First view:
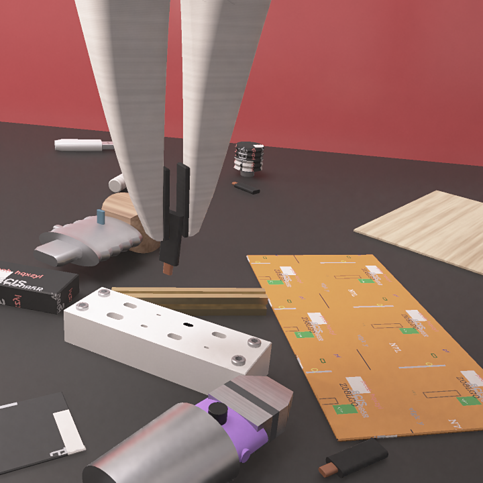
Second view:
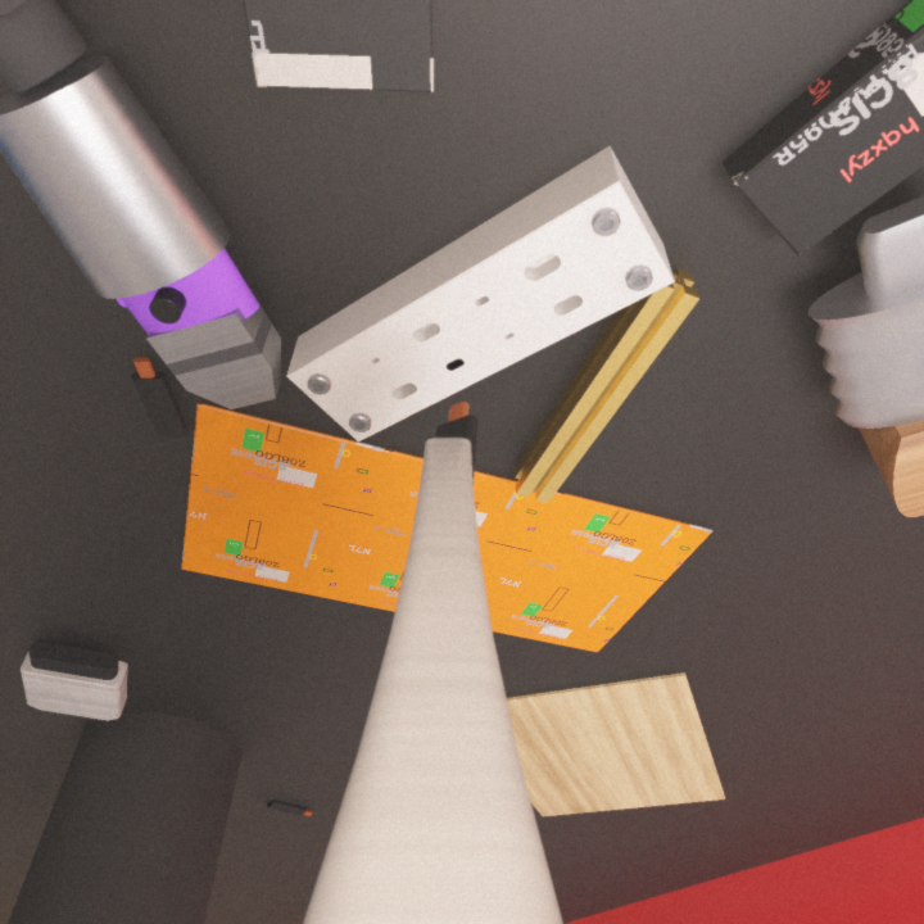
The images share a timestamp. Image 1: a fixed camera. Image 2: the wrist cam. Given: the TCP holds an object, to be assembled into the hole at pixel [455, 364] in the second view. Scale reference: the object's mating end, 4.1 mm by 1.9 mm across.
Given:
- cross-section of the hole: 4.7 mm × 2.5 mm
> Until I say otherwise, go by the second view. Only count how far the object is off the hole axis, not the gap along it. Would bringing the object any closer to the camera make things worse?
Yes
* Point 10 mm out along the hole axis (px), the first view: [189, 303]
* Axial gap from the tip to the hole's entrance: 24.7 mm

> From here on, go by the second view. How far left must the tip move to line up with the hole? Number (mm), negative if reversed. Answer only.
+1.3

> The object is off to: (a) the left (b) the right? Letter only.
b
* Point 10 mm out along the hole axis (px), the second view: [453, 393]
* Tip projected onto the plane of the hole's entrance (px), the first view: [165, 327]
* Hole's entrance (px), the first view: [188, 324]
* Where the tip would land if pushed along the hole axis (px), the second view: [462, 330]
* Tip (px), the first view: [167, 273]
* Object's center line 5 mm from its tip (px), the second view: [457, 425]
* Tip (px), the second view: [459, 406]

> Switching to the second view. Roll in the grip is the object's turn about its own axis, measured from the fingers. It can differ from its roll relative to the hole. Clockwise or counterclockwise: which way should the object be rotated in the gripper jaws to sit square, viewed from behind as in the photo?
Clockwise

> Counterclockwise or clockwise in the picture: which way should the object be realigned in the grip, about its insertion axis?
clockwise

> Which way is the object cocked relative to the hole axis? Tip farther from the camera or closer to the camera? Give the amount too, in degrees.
Closer, 2 deg

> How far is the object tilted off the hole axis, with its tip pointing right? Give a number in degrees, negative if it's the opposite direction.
+3

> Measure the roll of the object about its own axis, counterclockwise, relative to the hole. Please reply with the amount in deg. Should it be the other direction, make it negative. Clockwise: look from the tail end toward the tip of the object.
-4

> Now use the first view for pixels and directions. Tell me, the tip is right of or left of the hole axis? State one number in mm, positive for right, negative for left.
-9.4

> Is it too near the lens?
Yes

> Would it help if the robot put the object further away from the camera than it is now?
Yes

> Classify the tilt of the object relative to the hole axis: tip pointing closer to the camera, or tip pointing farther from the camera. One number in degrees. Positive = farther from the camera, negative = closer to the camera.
+2

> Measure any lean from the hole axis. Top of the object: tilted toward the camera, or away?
Toward
